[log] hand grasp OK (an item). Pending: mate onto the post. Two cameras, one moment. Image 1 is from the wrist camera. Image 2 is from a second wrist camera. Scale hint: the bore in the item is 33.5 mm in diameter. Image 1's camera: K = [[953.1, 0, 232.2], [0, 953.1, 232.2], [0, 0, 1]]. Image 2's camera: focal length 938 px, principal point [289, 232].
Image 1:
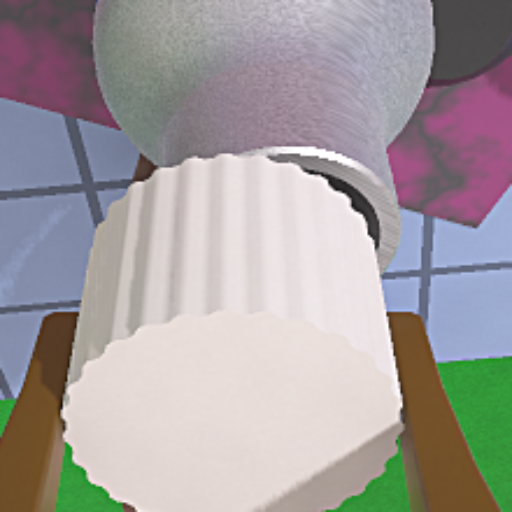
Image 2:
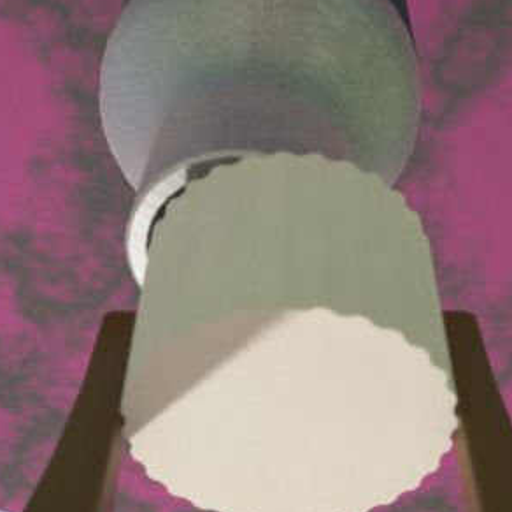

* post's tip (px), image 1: [281, 243]
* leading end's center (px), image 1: [232, 270]
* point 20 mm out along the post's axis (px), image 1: [292, 362]
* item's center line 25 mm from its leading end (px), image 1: [232, 420]
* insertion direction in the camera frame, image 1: [-0.03, -0.70, 0.71]
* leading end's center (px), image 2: [289, 268]
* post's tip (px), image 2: [242, 255]
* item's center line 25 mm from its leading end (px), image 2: [289, 415]
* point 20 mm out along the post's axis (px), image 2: [230, 353]
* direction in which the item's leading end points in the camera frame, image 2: [0.00, -0.64, 0.77]
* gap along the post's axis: 4.0 mm
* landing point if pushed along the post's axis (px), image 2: [290, 250]
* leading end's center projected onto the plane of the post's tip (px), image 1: [231, 249]
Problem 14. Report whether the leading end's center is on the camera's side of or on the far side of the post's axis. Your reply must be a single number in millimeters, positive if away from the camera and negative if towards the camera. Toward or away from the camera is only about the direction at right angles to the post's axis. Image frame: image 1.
0.5
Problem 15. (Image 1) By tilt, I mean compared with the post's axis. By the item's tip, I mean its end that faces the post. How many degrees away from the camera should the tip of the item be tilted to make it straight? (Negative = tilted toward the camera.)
-5°
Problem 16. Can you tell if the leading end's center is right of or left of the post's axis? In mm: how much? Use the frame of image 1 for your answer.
left, 6.7 mm
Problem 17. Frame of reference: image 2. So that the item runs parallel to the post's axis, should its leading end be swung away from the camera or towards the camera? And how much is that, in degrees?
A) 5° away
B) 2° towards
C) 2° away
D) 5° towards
A
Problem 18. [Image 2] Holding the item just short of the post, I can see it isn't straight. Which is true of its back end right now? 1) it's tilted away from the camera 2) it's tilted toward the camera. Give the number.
1
